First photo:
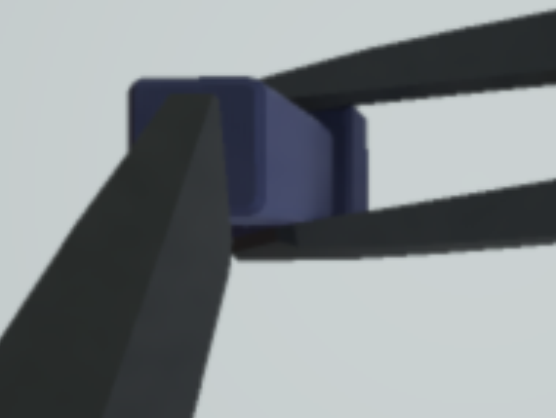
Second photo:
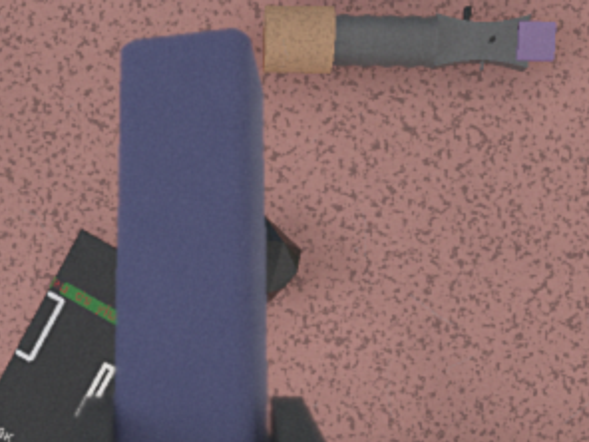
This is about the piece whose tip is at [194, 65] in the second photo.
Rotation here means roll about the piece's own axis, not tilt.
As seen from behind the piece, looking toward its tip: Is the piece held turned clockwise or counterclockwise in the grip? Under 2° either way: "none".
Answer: Counterclockwise
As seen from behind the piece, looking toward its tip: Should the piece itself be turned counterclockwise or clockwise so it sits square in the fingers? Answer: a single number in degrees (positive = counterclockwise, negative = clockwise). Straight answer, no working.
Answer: -11.1
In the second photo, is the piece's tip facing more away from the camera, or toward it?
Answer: Away
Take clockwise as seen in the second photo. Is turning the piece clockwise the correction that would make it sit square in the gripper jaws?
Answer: Yes
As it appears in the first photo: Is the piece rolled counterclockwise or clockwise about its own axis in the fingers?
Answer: Clockwise
